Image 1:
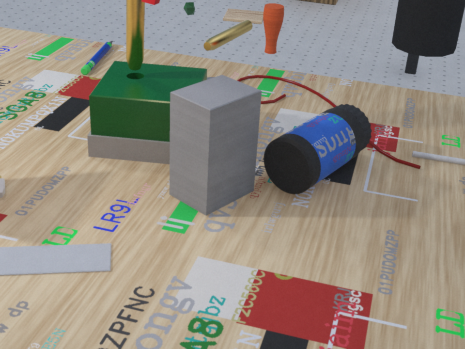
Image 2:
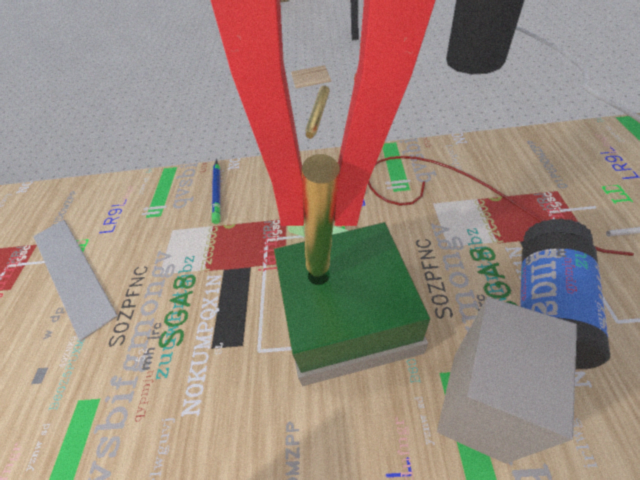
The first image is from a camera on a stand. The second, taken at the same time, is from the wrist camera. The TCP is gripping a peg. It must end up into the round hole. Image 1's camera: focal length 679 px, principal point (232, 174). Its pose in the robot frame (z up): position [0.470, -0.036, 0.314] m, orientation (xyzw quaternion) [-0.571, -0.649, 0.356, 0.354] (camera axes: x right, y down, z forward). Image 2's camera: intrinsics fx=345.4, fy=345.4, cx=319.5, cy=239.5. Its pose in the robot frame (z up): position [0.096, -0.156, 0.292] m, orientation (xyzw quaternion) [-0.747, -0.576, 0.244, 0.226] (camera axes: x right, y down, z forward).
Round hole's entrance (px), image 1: (135, 75)
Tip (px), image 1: (134, 67)
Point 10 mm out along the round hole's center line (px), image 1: (135, 63)
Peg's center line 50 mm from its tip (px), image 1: (135, 9)
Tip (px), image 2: (317, 269)
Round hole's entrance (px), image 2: (318, 275)
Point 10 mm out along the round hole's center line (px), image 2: (317, 266)
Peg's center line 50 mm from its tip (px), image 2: (318, 227)
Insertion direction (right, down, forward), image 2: [0.10, 0.62, 0.78]
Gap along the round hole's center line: 7.6 mm
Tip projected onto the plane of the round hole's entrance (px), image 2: (318, 276)
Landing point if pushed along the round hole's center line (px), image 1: (135, 76)

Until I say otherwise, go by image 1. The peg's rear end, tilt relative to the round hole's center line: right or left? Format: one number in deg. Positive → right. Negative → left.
2

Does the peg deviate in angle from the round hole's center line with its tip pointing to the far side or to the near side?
Far side

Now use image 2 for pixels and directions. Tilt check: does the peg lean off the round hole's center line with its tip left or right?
Left

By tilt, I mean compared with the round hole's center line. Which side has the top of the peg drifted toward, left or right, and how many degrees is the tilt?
Right, 5°
